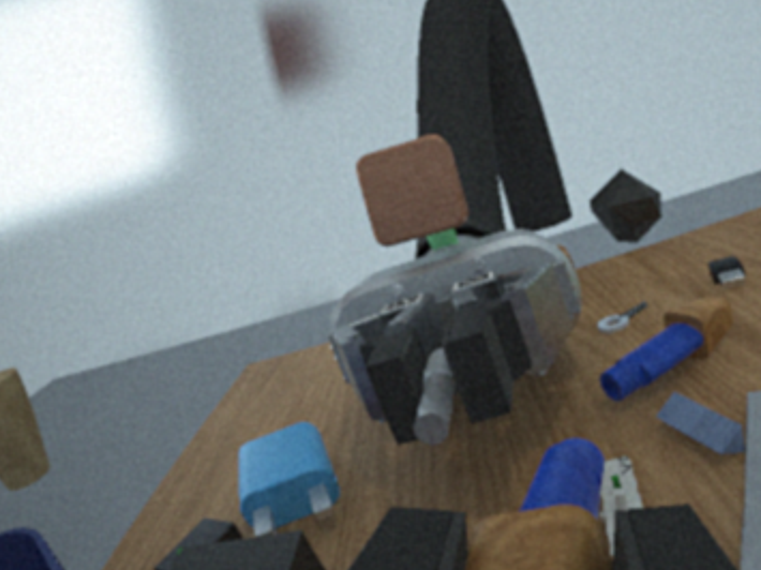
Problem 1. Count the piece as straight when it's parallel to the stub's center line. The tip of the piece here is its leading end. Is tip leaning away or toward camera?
away
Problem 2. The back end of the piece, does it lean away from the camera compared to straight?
No
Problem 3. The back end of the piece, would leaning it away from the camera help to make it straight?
Yes
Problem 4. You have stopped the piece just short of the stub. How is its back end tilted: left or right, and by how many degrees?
Left, 15°
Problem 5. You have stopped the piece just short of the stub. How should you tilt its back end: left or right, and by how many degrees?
Right, 15°
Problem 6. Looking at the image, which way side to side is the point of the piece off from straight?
Right
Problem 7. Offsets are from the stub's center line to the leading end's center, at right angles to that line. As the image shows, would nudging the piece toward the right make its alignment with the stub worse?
Yes
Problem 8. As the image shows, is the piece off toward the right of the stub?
Yes
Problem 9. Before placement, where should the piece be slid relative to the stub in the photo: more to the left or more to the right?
It should be slid more to the left.
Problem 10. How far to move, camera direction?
8 mm toward the camera.
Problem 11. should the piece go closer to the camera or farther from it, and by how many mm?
closer to the camera, 8 mm
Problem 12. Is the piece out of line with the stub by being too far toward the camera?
No
